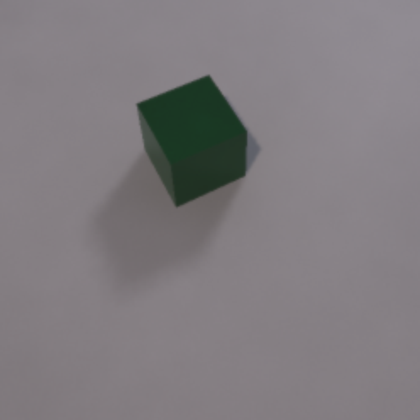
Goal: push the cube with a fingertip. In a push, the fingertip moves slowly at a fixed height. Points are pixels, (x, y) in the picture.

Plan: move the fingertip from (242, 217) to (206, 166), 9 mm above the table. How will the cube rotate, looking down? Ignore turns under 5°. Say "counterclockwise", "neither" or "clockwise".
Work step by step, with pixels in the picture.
In the picture, it goes mostly up.
The center of mass is at (192, 140). Projected to the push's height, it's at (193, 146).
The push's line passes through the center of mass.
Pushing up, through the center of mass, slides it with almost no turn.
Answer: neither
